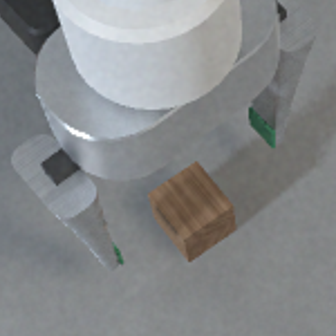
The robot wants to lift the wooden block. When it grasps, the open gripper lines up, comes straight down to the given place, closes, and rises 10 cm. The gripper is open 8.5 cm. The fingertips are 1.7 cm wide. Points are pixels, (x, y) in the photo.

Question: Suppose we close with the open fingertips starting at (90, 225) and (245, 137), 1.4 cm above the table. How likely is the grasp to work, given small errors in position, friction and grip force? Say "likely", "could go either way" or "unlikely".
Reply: could go either way
